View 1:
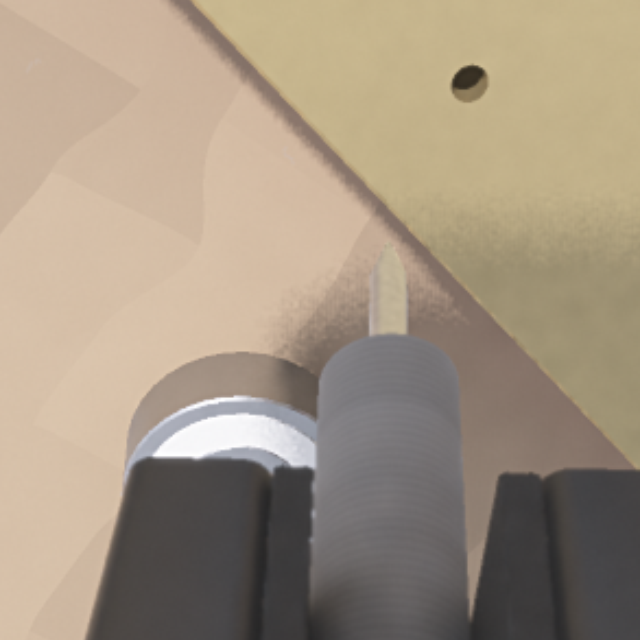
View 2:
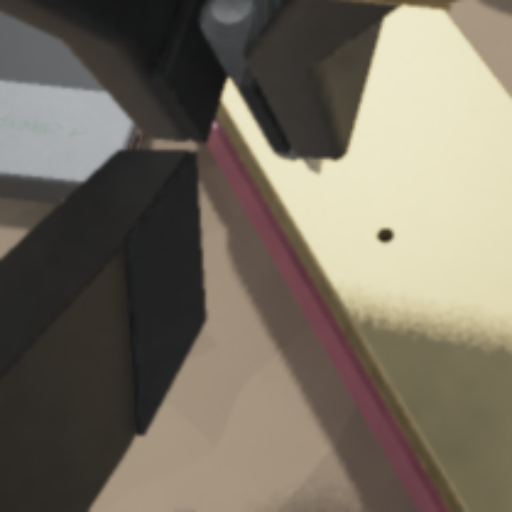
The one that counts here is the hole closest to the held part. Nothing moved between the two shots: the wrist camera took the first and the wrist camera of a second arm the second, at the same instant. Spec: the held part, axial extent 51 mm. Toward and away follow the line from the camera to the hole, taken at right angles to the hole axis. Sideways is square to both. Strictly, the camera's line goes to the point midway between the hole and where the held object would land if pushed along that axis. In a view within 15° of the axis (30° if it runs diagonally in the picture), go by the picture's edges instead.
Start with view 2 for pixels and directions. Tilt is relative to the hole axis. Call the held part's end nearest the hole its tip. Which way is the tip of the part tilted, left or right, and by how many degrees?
Right, 8 degrees
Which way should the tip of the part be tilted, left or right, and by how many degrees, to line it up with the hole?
Left, 8 degrees
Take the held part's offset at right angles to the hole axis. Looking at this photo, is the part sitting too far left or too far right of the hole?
It's sitting too far left.
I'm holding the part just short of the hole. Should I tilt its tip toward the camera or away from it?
Toward the camera.
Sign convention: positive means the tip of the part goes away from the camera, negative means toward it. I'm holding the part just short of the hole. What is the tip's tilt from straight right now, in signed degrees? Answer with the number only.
8
